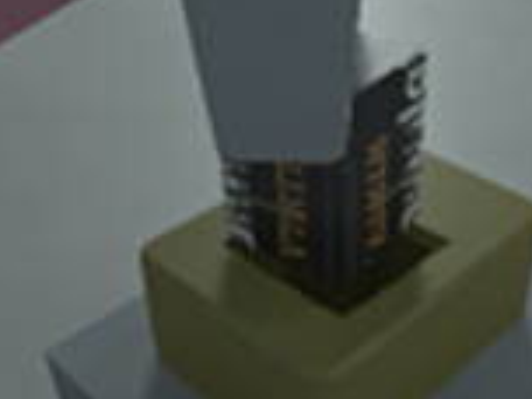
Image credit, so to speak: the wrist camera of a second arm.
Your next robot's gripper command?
Tilt the grasped workpiece's tail end 2.1° right, pivoting on its lower end. Twist it 8.5° clockwise, as seen from its tail end. Move the grasped workpiece 2 mm right and 2 mm towards the camera. Then slide it straight in.
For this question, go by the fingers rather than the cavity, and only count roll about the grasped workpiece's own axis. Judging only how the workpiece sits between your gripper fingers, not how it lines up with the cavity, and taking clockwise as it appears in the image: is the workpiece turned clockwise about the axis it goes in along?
Yes
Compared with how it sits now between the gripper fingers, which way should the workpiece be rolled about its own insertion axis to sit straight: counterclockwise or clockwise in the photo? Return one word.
counterclockwise
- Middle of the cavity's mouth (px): [337, 242]
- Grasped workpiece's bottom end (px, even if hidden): [325, 227]
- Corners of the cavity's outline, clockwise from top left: [236, 243], [334, 188], [438, 242], [341, 309]
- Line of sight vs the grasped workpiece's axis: 53.9°
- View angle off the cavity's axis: 54.0°
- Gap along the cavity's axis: 2 mm
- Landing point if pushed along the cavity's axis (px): [325, 235]
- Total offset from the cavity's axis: 3 mm
